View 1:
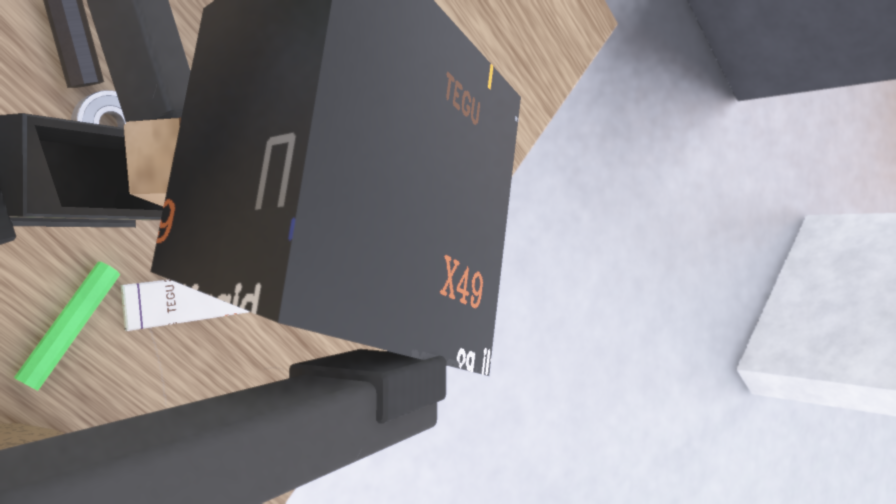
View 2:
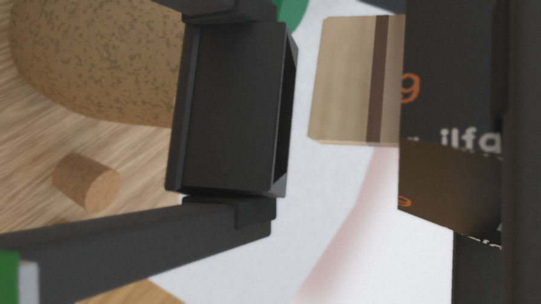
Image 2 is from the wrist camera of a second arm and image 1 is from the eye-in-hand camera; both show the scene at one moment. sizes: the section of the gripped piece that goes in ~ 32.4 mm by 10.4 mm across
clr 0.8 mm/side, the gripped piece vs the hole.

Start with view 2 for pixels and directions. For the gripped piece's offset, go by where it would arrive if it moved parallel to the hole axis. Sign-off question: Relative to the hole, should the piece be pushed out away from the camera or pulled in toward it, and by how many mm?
In toward the camera, 3.7 mm
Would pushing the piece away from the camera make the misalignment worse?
Yes
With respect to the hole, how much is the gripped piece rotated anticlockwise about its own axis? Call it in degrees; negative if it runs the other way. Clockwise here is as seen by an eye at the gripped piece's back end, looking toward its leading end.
-14
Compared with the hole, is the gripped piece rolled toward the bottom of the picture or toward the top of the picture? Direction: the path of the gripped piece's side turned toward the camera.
up
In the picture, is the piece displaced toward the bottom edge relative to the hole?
No
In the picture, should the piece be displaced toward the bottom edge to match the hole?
Yes
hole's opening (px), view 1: (128, 173)
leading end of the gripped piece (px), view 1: (188, 186)
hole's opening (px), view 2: (286, 113)
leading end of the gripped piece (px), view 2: (317, 86)
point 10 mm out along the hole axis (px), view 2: (329, 114)
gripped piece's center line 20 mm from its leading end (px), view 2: (407, 88)
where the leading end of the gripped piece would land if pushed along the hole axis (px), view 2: (290, 86)
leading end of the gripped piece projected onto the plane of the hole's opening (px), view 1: (160, 186)
